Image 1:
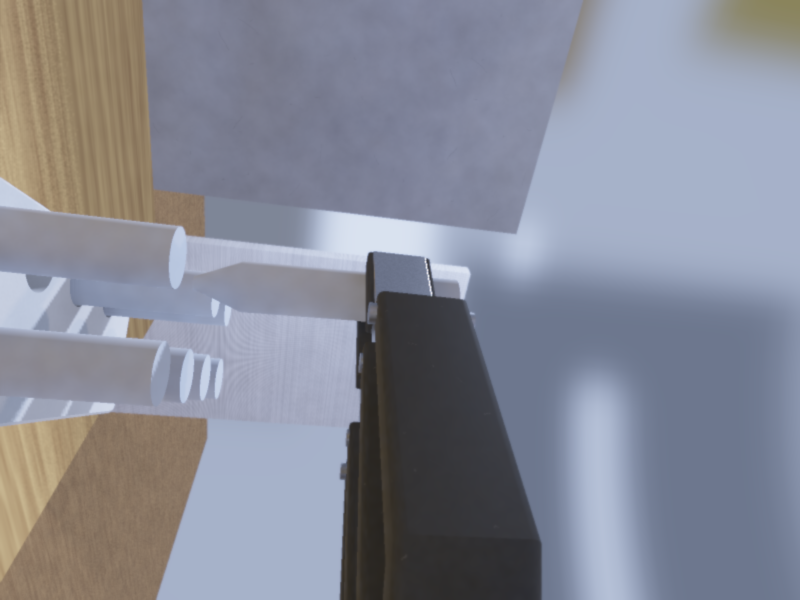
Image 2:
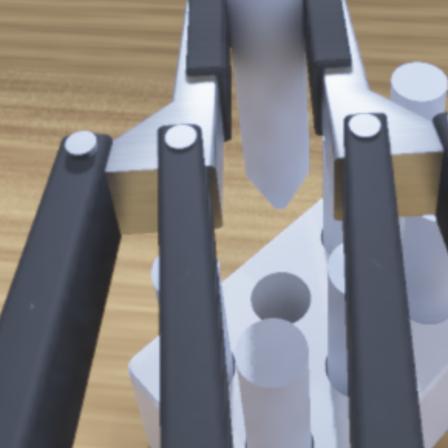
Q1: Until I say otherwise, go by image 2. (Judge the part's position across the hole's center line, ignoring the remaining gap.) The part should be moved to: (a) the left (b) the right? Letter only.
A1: a
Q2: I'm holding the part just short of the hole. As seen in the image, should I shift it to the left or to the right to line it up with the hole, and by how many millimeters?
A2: To the left, 1.2 mm
